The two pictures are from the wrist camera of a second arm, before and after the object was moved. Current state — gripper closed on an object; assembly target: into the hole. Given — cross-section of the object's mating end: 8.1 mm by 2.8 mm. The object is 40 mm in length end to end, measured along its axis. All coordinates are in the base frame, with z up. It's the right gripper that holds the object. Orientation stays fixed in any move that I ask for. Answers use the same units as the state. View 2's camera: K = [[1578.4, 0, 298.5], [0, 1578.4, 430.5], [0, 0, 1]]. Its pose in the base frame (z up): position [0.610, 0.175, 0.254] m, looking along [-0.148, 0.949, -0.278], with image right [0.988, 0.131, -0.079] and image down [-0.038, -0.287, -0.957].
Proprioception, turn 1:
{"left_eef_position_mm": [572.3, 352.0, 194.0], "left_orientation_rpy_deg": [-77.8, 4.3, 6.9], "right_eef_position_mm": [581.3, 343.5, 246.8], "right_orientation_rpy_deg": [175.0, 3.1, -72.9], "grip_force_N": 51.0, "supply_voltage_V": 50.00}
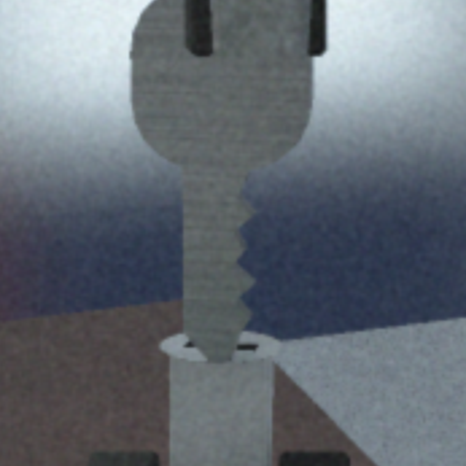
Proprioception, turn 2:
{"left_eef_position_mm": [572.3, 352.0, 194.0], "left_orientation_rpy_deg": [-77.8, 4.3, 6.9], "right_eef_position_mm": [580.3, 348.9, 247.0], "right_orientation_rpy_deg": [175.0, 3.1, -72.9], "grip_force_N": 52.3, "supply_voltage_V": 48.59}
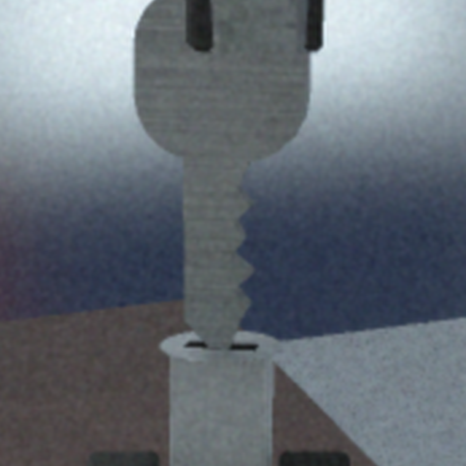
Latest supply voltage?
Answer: 48.59 V
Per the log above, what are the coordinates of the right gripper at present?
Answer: [580.3, 348.9, 247.0]
